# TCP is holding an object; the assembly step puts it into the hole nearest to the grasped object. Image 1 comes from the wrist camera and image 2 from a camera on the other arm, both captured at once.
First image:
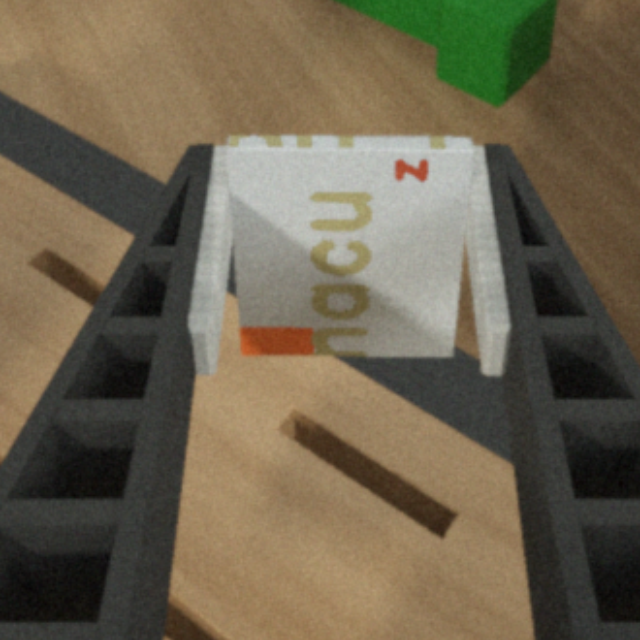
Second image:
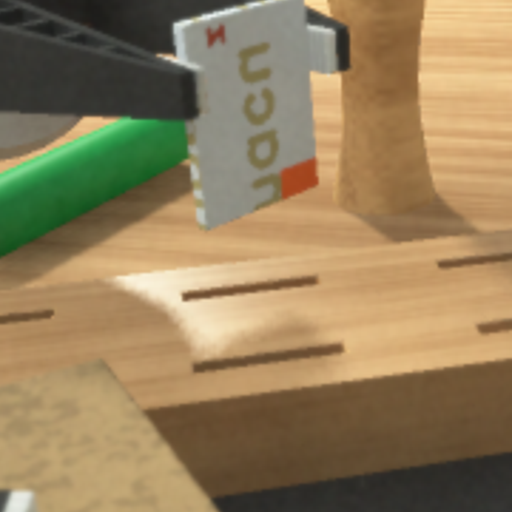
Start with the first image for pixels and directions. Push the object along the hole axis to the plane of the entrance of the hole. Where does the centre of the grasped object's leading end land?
[346, 480]
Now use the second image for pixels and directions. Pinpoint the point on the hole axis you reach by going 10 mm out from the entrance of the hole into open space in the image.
[264, 303]
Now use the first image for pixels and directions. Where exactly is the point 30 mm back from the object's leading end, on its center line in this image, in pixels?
[349, 157]
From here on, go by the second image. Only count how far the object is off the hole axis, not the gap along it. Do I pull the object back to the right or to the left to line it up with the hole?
left
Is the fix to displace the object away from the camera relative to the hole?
No
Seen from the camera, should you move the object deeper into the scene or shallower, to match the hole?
Shallower
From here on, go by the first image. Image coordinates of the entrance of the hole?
[363, 468]
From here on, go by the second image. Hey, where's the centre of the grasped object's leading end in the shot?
[260, 206]
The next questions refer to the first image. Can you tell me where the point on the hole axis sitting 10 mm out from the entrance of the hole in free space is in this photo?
[364, 422]
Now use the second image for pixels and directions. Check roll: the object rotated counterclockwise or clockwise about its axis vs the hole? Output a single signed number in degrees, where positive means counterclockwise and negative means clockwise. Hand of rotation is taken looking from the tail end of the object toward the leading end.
+35
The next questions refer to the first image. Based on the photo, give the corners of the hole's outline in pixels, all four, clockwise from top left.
[293, 406], [457, 512], [441, 537], [276, 427]
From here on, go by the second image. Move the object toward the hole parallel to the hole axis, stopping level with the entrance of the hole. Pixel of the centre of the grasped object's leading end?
[273, 348]
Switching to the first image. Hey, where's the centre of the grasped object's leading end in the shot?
[346, 349]
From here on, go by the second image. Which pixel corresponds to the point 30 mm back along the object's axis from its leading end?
[242, 21]
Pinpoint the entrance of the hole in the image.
[269, 356]
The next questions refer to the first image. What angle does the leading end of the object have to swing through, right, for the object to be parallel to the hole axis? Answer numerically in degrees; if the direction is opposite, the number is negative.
0
